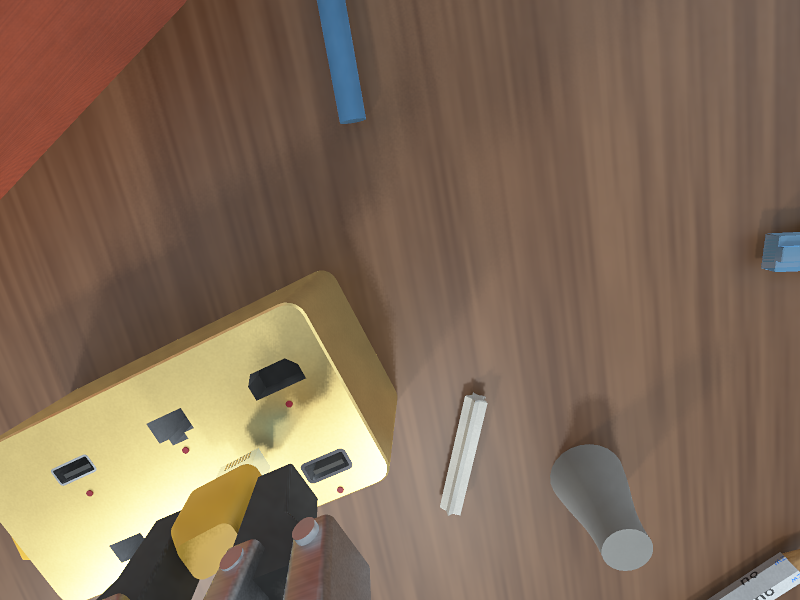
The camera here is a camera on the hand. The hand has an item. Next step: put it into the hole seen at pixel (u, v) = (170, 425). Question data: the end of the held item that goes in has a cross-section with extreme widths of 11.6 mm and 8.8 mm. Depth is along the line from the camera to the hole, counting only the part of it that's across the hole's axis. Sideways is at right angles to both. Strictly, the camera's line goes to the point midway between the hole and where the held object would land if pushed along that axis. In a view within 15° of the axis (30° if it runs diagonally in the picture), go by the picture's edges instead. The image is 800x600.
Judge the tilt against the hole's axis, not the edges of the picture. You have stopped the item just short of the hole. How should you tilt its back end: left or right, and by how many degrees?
Left, 4.6°

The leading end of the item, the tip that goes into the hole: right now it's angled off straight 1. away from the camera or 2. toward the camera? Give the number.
1

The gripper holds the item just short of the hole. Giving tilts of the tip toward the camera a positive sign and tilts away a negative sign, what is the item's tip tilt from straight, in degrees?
-9.2°

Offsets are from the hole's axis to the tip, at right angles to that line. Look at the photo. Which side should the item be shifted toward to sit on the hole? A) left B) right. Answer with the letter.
A

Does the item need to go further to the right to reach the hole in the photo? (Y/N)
N

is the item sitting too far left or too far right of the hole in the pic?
too far right
